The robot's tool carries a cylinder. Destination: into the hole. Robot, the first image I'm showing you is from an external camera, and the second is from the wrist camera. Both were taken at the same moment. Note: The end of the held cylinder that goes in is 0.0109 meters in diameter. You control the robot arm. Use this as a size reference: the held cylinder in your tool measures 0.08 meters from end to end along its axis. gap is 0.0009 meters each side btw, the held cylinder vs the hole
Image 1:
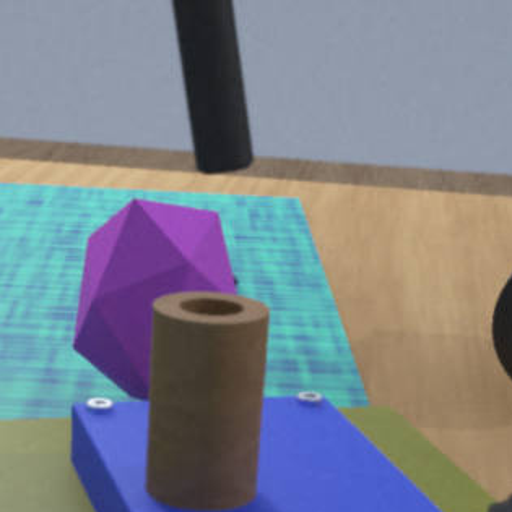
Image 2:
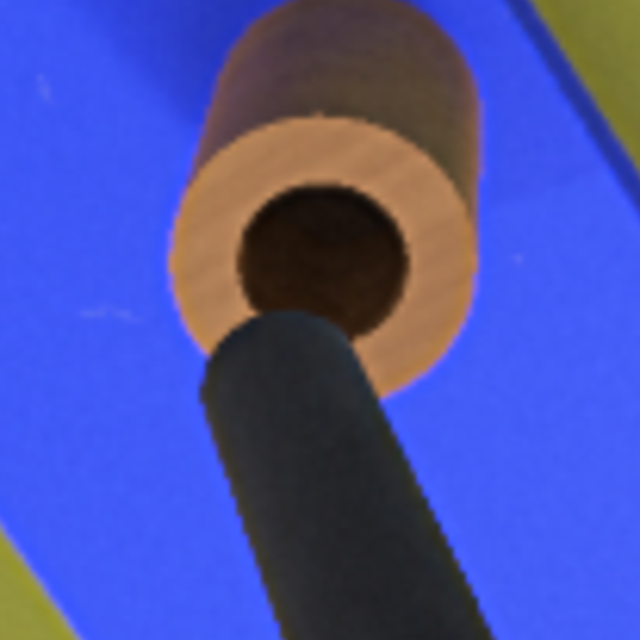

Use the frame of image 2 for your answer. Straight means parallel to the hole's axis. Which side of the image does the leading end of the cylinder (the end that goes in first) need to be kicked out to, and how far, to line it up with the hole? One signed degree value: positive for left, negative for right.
-12.0°
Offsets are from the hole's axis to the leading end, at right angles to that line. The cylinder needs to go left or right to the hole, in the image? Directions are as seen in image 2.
Right
